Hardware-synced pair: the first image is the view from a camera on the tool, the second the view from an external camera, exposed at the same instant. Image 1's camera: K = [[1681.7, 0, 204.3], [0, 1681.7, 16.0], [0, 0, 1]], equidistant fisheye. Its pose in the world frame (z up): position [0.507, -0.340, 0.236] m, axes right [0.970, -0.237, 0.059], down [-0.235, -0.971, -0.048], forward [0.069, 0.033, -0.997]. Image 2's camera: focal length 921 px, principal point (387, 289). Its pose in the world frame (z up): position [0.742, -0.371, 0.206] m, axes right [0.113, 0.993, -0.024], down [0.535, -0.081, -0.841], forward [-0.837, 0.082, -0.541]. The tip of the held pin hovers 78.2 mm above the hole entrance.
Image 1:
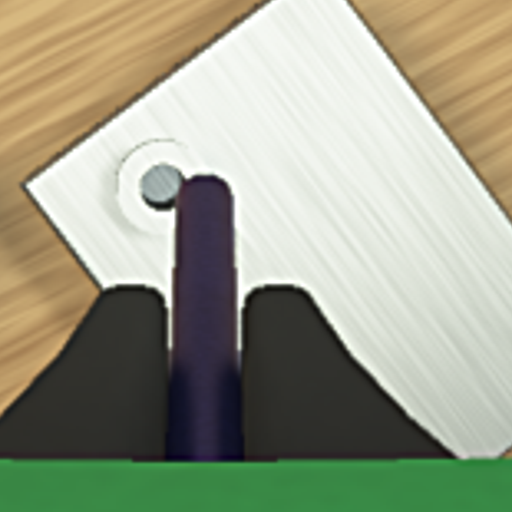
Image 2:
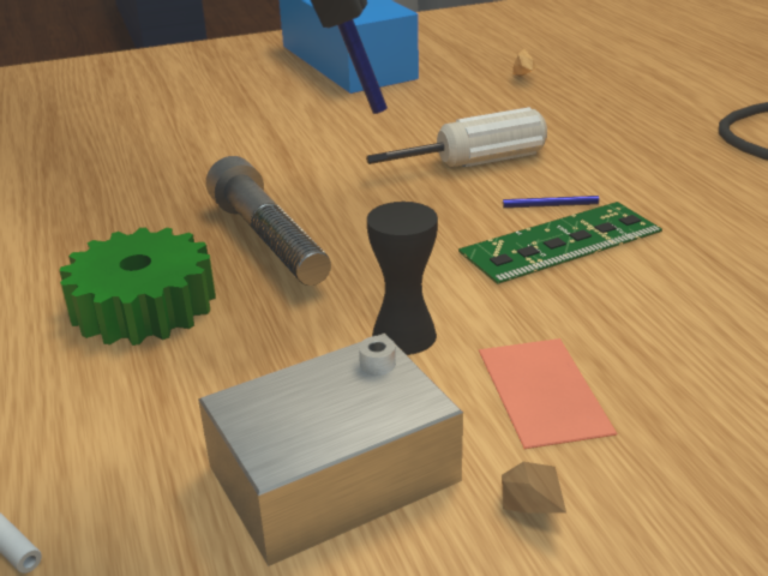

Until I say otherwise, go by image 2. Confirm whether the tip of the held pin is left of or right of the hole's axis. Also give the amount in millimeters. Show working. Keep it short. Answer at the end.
Leading end at (380, 110), hole at (377, 346)
Gap along the axis ≈ 78.2 mm
Pushed straight in, it lands at (387, 347)
Its miss has a component of 10.3 px right
Scale that way ≈ 3.2 px/mm
Offset = 10.3 / 3.2 = 3.2 mm
Answer: right, 3.2 mm

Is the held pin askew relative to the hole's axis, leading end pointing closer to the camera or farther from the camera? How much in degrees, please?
closer, 7°

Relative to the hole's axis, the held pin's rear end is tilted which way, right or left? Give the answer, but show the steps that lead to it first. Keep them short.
Leading end at (380, 110)
20 mm back along its center line: (352, 39)
If it were straight, that would be at (378, 36)
The difference has a component of 26.1 px left
At about 3.92 px/mm, that's 26.1 / 3.92 = 6.7 mm
Its rear end leans asin(6.7 / 20) = 20° that way, so its leading end points right
Answer: left

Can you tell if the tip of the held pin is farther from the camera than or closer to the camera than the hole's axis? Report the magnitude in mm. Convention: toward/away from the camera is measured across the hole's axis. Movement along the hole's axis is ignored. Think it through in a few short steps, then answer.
Leading end at (380, 110), hole at (377, 346)
Gap along the axis ≈ 78.2 mm
Pushed straight in, it lands at (387, 347)
Its miss has a component of 1.5 px closer to the camera
Scale that way ≈ 1.9 px/mm
Offset = 1.5 / 1.9 = 0.8 mm
Answer: closer, 0.8 mm

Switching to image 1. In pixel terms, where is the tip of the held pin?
(204, 199)

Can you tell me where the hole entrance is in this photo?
(163, 187)

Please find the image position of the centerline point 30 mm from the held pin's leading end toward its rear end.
(204, 410)

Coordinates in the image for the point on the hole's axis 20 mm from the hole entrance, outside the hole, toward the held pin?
(170, 197)

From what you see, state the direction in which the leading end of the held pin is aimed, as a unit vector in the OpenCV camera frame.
[0.00, -0.30, 0.95]

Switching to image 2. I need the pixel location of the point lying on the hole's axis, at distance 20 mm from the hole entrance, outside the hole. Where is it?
(375, 292)

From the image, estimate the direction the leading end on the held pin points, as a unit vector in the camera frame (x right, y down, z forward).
[0.36, 0.83, 0.42]

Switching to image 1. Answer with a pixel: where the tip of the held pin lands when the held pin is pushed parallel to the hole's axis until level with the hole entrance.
(166, 160)
